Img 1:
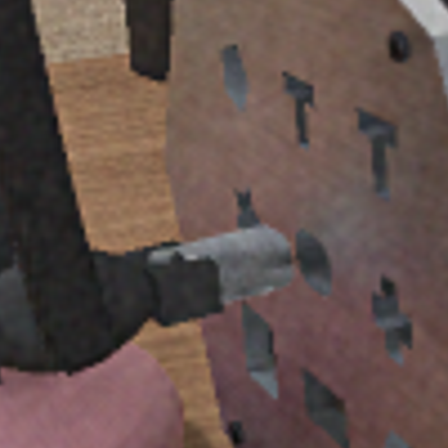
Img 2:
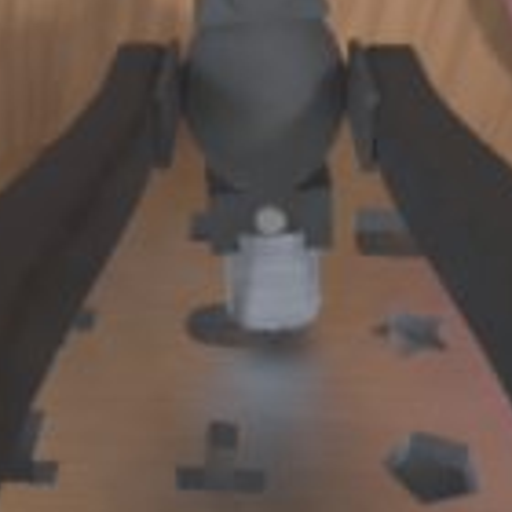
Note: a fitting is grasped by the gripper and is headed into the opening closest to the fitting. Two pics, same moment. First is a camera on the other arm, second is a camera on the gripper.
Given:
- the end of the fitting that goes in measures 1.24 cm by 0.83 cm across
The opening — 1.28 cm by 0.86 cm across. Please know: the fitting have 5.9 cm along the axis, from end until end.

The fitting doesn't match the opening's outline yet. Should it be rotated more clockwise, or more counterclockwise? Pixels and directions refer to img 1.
It should be rotated more clockwise.
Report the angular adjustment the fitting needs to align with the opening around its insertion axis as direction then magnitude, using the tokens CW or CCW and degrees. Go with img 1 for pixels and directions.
CW 5.0
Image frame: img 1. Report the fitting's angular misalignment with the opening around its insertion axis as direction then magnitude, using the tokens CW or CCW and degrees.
CCW 5.0
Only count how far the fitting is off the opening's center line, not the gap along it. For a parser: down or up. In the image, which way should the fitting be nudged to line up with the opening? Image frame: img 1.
down
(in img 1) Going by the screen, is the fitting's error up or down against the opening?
The error is up on the screen.
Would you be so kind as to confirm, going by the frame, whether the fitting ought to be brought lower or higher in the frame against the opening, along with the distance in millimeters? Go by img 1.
Lower, 2.3 mm
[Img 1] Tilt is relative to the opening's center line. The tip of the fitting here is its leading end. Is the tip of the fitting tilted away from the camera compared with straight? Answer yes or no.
yes
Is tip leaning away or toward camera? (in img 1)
away
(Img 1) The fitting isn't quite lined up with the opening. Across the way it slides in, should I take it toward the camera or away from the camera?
toward
